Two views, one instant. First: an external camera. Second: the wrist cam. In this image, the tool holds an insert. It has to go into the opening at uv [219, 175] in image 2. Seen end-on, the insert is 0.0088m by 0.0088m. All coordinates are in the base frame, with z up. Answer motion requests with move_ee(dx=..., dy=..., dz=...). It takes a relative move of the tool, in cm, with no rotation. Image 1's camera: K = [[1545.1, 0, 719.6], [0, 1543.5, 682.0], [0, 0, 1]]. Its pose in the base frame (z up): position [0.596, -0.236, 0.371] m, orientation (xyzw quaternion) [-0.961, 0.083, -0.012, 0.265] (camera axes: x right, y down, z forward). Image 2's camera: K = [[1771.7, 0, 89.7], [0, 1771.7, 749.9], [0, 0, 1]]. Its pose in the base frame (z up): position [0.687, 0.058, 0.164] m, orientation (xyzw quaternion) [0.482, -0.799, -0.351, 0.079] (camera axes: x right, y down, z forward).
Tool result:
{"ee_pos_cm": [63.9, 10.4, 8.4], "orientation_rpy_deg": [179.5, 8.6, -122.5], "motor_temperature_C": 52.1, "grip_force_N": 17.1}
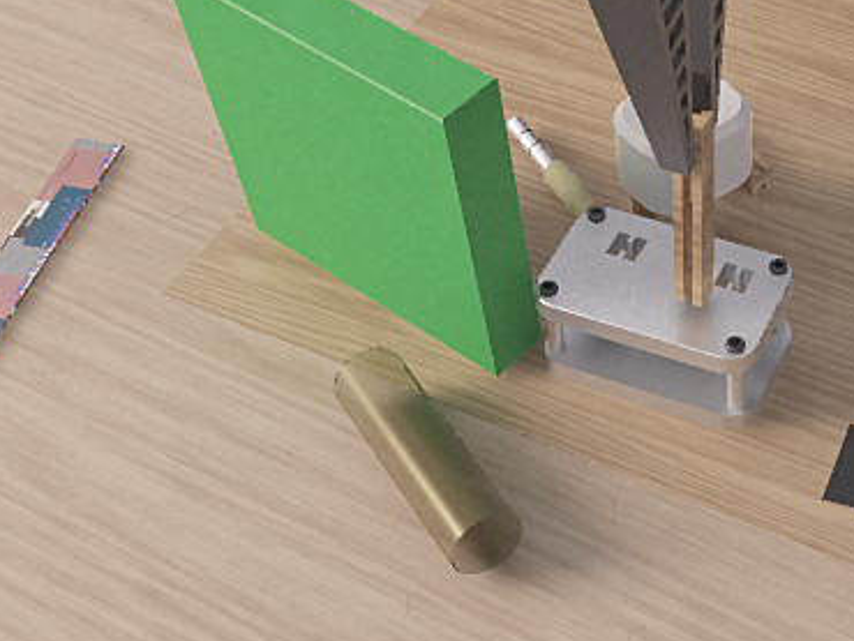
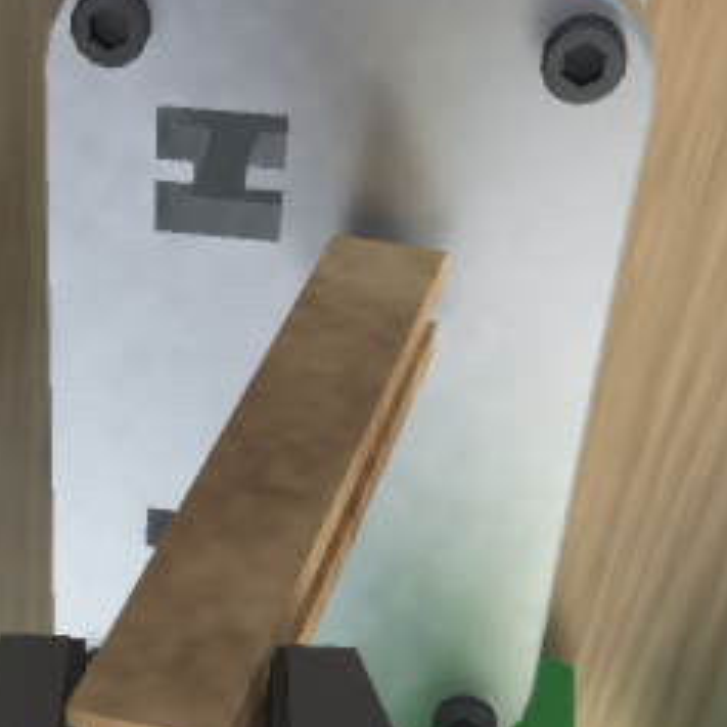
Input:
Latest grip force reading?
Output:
17.1 N
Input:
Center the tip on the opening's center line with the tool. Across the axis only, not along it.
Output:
move_ee(dx=1.3, dy=0.8, dz=0.0)
